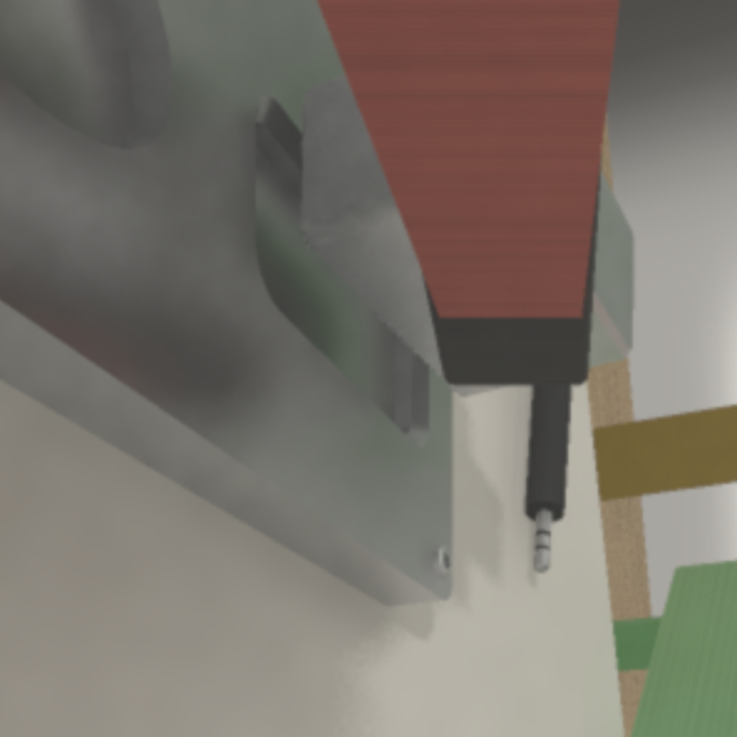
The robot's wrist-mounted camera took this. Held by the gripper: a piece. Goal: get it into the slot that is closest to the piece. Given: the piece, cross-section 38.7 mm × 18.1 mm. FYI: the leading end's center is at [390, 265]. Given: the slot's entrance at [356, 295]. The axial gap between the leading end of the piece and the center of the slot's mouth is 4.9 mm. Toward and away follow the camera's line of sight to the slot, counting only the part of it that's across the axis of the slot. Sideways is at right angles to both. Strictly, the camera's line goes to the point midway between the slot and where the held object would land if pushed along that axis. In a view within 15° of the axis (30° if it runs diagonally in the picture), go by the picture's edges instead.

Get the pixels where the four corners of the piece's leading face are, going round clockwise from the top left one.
[303, 96], [460, 286], [458, 395], [300, 237]
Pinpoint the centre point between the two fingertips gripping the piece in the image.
[518, 241]
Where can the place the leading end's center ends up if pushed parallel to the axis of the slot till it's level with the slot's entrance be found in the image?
[357, 273]
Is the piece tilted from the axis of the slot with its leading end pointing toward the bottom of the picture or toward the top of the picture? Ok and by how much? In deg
3 degrees down
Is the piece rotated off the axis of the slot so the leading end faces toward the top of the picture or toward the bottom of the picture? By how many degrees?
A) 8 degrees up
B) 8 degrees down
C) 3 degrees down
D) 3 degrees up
C
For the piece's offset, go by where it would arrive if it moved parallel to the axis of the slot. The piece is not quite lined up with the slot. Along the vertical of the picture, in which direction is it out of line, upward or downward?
Upward
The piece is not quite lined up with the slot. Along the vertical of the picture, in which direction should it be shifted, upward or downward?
Downward
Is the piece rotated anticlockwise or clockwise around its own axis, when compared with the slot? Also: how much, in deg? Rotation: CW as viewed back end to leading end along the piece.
1 degree clockwise
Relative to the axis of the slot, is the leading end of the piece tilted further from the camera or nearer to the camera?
further
